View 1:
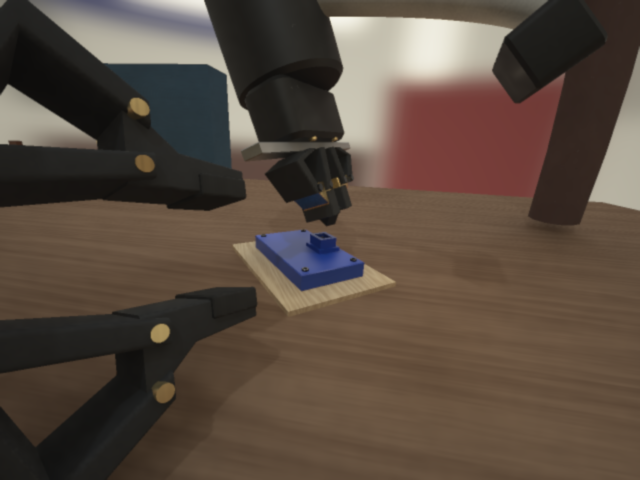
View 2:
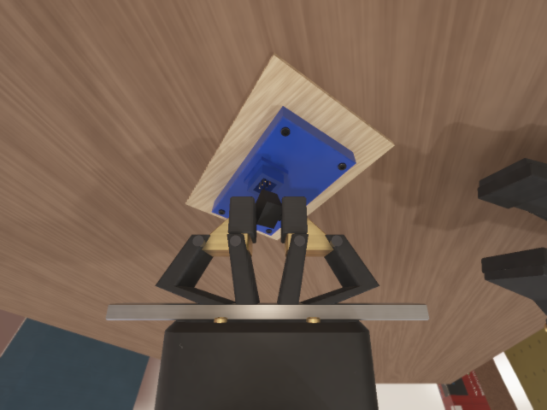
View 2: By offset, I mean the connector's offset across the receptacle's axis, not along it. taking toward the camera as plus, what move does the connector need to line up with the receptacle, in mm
-2 mm

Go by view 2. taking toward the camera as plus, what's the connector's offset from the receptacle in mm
+2 mm

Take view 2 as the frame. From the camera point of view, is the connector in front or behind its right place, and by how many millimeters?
In front, 2 mm

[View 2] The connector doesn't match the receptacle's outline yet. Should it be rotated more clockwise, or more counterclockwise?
It should be rotated more clockwise.

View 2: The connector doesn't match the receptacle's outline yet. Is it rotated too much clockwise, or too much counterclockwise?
It's rotated too much counterclockwise.

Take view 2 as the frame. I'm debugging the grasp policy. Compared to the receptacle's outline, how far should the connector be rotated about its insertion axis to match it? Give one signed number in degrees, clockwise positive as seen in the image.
7.8°

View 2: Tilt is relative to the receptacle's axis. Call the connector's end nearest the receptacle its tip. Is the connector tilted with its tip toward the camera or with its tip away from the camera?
It's tilted 20.2° with its tip away from the camera.

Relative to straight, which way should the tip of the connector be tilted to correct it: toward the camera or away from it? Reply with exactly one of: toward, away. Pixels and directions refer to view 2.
toward

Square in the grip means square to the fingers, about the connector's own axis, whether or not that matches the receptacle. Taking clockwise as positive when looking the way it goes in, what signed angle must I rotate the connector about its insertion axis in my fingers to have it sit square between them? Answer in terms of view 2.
-23.9°

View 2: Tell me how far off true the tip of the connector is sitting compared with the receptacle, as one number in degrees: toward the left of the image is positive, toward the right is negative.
11.1°
